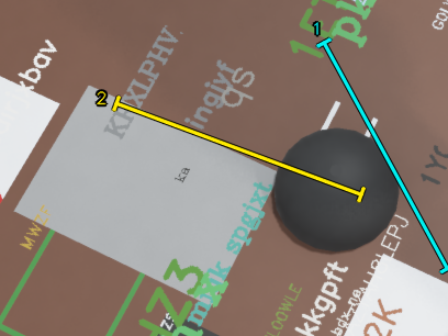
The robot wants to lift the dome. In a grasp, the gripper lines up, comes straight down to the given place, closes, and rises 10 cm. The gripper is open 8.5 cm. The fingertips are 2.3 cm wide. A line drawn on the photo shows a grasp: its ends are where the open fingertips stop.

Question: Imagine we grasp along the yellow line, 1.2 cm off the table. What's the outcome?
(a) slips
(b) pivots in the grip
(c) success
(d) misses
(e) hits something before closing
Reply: e
